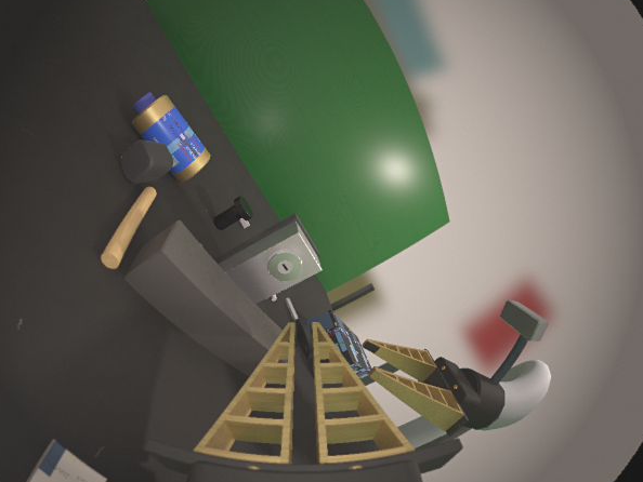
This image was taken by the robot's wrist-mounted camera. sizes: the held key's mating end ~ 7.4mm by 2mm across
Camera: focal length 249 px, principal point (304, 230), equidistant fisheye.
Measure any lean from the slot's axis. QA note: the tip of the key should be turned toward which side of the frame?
Right
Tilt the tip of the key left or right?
Right
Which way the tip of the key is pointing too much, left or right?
It points too much to the left.
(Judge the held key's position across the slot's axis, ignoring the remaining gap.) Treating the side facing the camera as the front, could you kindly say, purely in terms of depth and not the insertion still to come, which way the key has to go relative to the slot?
Toward the front
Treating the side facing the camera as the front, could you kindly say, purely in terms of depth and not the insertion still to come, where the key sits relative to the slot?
Behind it
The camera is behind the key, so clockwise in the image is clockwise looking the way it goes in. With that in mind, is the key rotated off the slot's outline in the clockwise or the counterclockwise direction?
It's rotated off in the clockwise direction.
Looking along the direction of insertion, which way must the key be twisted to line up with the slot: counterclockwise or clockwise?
counterclockwise
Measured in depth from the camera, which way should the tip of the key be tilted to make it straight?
Away from the camera
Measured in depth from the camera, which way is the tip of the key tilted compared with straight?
Toward the camera
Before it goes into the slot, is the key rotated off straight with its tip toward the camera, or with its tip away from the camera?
It's rotated with its tip toward the camera.
